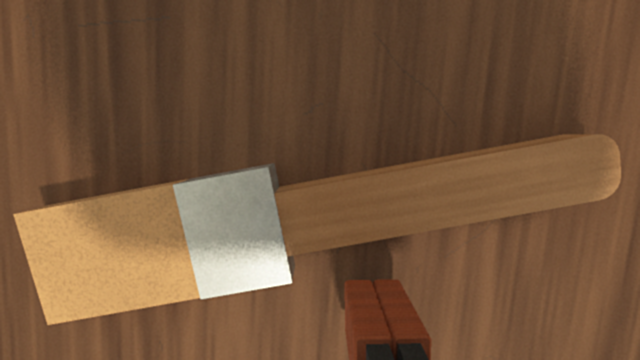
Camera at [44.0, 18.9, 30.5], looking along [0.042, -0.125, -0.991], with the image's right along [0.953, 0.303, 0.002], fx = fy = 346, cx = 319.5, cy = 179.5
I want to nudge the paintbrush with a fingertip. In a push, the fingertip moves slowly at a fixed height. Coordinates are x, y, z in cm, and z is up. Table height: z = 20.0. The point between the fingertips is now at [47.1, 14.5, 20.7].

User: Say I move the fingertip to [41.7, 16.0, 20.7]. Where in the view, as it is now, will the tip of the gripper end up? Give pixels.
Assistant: [210, 204]

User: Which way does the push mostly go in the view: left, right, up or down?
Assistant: left

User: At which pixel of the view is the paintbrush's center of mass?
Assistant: [286, 219]

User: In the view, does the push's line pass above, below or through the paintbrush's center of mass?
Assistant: Below it

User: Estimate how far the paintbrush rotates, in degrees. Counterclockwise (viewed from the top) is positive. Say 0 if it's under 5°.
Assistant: -11
